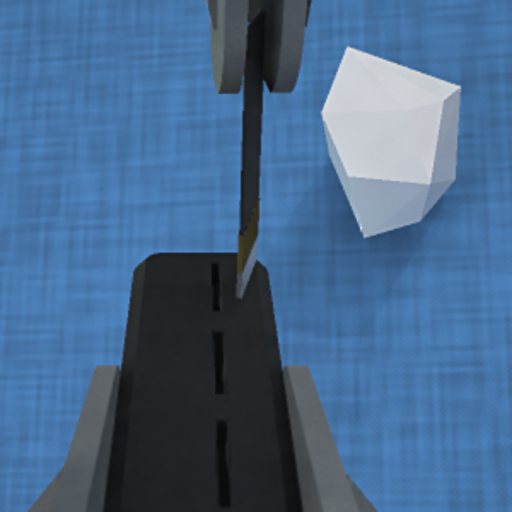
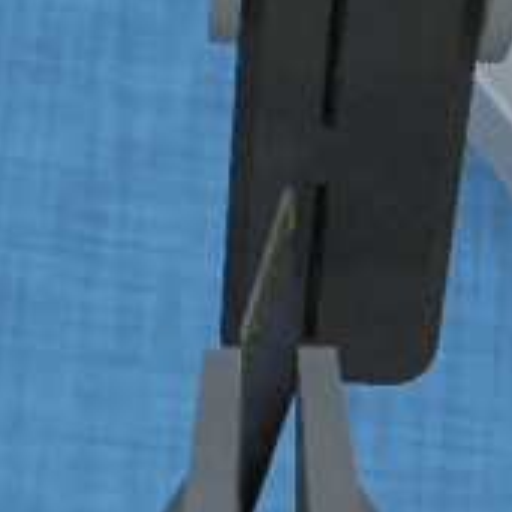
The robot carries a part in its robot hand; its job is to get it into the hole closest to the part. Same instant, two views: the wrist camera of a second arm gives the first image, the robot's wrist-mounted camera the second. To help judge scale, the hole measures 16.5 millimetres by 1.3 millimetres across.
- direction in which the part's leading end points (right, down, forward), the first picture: [-0.01, 0.84, 0.55]
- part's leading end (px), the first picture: (247, 276)
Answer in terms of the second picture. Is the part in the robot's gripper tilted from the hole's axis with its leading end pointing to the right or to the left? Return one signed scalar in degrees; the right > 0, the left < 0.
0
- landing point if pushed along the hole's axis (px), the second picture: (266, 253)
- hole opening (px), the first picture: (216, 285)
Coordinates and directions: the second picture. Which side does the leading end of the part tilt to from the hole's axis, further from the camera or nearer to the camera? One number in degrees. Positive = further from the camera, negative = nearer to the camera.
-2
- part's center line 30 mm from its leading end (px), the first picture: (254, 78)
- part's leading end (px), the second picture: (266, 261)
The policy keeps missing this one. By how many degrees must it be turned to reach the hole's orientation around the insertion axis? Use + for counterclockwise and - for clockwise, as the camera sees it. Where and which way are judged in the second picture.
12°
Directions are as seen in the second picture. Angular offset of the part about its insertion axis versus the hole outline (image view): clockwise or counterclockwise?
clockwise
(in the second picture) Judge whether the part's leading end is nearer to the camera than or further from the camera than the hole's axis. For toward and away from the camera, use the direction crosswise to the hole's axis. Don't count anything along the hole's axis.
nearer
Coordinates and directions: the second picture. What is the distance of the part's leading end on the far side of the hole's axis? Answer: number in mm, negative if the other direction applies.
-1.4
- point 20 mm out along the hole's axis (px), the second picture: (322, 350)
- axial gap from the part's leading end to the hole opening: 2.1 mm
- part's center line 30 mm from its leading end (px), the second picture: (267, 413)
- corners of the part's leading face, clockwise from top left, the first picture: (252, 256), (257, 256), (241, 298), (236, 297)
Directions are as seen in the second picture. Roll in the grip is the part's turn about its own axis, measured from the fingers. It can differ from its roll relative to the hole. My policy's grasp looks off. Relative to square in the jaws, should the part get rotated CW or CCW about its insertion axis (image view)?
CCW
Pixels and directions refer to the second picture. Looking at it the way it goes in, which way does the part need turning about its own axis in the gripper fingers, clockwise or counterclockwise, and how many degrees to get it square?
16° counterclockwise
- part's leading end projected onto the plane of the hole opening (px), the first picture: (247, 287)
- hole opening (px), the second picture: (314, 264)
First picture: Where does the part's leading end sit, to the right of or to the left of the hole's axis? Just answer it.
right
